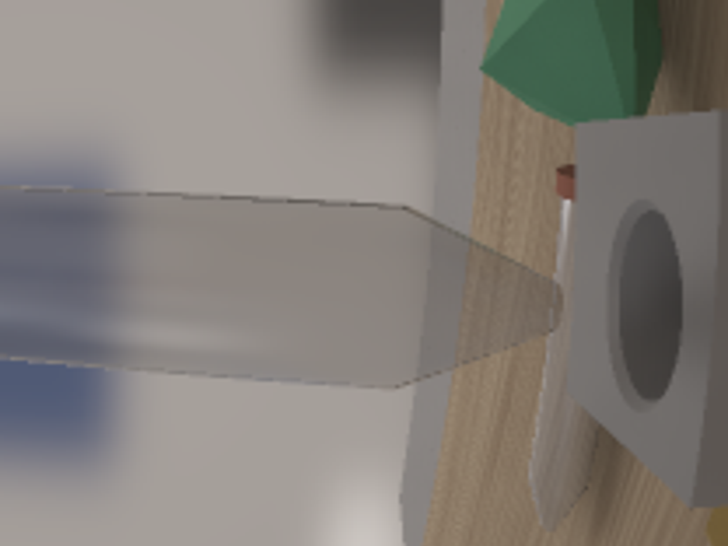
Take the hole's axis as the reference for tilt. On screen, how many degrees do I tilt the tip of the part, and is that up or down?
3°, up

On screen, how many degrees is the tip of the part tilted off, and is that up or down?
3°, down
